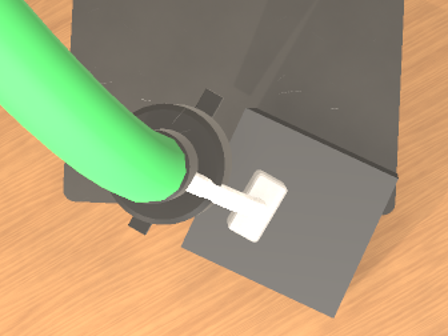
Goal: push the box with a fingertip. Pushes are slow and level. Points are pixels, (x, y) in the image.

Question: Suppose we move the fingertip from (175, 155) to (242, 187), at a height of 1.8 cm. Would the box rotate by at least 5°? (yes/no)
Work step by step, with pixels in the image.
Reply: In the image, it goes mostly right.
The center of mass is at (293, 208).
The push's line passes through the center of mass.
Pushing right, through the center of mass, slides it with almost no turn.
Answer: no
